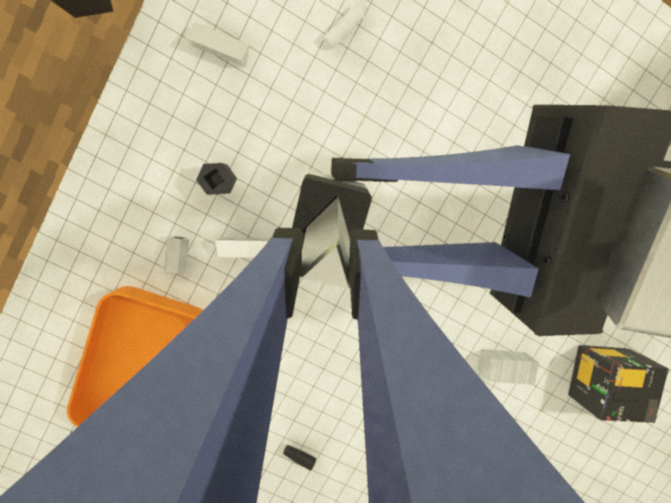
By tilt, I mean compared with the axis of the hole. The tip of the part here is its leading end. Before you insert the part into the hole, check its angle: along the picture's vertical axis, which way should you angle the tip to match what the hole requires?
Down
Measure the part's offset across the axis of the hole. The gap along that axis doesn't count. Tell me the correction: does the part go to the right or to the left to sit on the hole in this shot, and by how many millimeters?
To the left, 1.2 millimeters
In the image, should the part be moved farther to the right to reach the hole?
No
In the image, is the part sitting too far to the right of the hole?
Yes
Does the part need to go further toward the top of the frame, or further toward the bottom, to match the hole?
Further toward the bottom
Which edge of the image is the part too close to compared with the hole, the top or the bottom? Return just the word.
top
